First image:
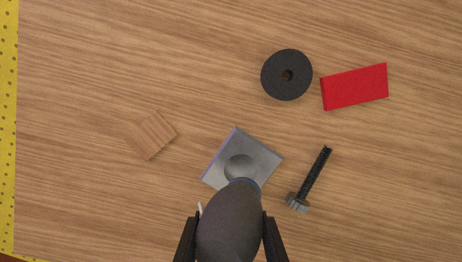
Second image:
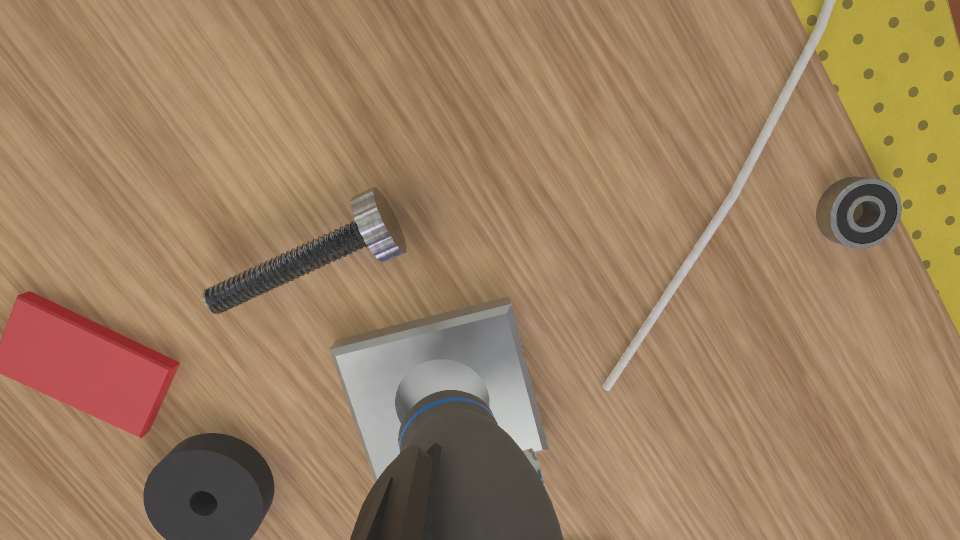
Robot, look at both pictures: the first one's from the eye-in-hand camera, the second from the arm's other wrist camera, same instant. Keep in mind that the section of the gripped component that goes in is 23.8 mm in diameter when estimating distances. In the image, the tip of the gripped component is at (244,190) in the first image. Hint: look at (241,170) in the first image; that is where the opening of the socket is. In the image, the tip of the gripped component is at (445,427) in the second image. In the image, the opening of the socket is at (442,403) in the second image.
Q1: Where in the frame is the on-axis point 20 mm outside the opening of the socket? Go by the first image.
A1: (242,182)
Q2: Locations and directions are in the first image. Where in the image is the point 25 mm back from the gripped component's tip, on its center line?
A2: (235,214)
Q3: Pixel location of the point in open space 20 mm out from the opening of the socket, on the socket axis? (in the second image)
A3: (437,439)
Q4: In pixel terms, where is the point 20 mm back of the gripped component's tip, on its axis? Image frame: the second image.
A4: (462,483)
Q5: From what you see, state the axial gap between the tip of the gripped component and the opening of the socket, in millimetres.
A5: 22.3 mm
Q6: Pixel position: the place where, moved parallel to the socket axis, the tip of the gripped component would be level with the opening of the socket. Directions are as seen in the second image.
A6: (450,388)
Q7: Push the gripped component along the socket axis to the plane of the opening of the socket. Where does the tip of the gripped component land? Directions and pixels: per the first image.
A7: (242,176)
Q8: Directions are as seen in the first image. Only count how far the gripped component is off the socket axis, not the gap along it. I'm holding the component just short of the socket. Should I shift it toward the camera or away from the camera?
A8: I should shift it toward the camera.
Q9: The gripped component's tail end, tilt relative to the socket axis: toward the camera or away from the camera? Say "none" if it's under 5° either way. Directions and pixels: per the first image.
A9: none
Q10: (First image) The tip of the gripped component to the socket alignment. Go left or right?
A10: Left
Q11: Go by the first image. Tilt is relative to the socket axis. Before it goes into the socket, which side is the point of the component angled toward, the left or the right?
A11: It's angled toward the right.
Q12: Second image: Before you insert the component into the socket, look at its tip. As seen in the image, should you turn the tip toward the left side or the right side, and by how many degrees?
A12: The right side, 14 degrees
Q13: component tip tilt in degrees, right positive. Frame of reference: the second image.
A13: -14
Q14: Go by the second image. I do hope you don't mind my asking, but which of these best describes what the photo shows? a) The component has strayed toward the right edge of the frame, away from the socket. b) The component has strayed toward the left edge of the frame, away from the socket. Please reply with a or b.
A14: a
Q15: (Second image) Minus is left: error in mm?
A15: 1.7 mm
